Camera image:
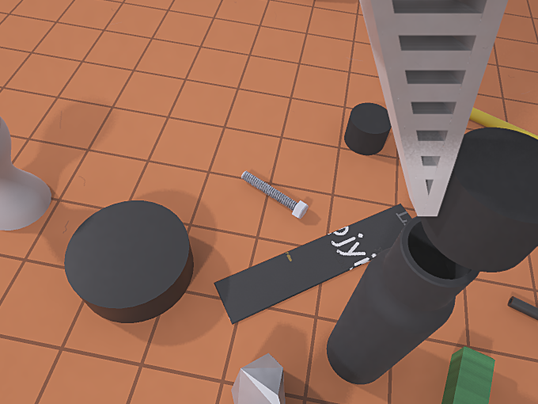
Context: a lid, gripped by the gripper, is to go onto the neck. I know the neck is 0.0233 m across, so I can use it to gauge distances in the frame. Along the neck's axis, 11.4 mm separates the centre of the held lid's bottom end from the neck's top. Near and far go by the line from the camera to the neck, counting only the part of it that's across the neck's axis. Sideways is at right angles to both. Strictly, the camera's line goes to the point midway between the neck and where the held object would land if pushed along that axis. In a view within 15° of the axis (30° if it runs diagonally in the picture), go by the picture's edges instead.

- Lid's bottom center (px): (473, 225)
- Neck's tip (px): (441, 247)
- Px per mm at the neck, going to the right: 3.8
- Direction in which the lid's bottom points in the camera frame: [-0.06, 0.60, 0.80]
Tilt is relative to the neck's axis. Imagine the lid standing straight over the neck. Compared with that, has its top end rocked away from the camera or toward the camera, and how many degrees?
Away from the camera, 2.3 degrees.
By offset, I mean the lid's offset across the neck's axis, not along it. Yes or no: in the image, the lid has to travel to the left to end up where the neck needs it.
Yes
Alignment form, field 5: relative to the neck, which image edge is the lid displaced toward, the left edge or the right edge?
Right edge
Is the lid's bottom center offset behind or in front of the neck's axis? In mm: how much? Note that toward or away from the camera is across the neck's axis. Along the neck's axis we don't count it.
Behind, 3.5 mm
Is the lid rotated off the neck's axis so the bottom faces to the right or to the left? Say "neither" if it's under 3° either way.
neither
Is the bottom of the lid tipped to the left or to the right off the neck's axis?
Right
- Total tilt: 3.2°
